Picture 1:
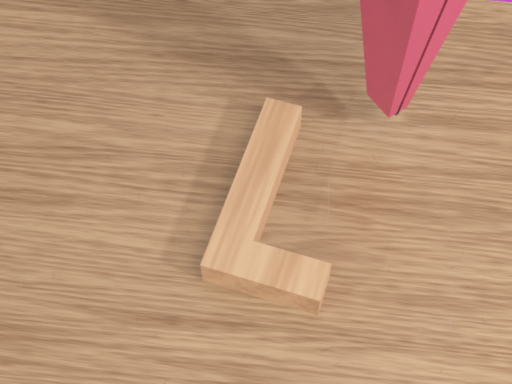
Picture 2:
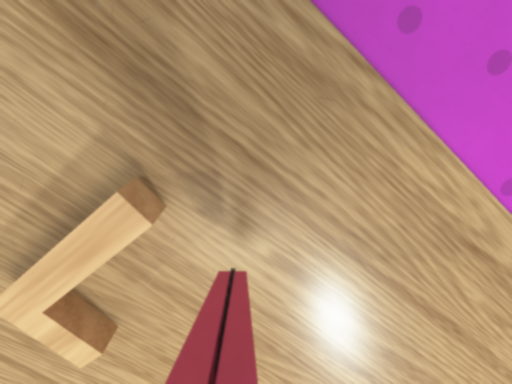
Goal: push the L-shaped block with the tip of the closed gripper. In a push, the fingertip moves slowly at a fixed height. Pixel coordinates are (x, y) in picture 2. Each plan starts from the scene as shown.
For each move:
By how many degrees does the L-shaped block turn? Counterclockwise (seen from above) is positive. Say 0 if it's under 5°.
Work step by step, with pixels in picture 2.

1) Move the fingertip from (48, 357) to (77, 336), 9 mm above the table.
Center of mass: (74, 278)
Looking along the push, its line passes 22 mm right of the center of mass.
Pushing on the right turns it counterclockwise.
Answer: 9

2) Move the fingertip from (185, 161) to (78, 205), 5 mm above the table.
Center of mass: (74, 278)
Looking along the push, its line passes 28 mm right of the center of mass.
Pushing on the right turns it counterclockwise.
Answer: 15
